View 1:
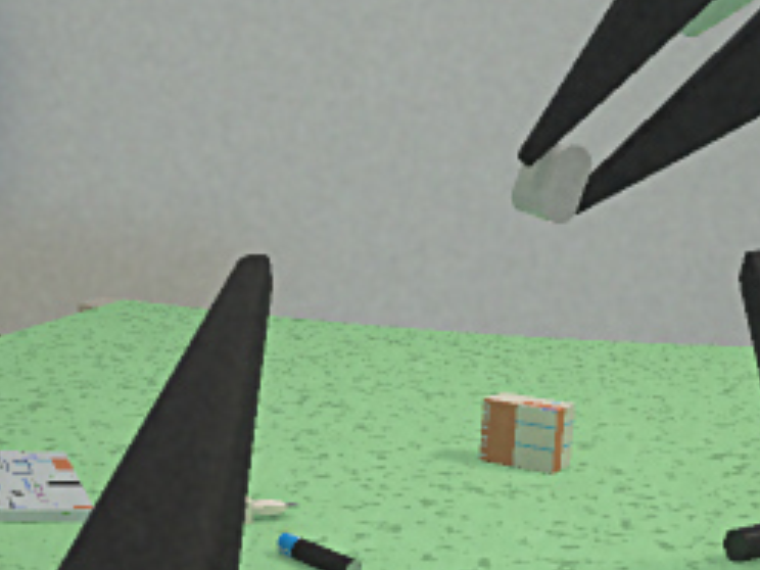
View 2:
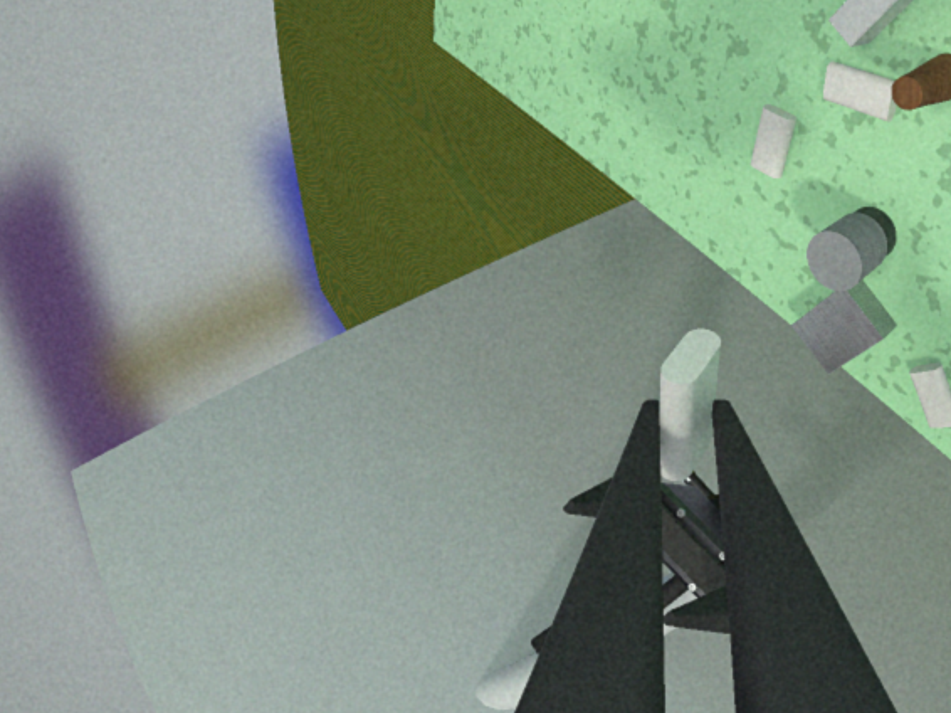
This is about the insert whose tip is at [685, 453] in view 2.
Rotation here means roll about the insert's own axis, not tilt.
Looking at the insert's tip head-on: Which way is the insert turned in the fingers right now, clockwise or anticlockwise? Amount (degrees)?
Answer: Anticlockwise, 29°
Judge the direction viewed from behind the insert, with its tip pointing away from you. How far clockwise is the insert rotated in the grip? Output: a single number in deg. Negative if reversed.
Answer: 29
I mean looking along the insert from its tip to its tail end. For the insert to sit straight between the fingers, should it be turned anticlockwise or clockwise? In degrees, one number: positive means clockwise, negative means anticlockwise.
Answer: 29
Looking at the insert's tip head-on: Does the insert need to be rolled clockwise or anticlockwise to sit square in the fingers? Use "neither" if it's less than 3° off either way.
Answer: Clockwise
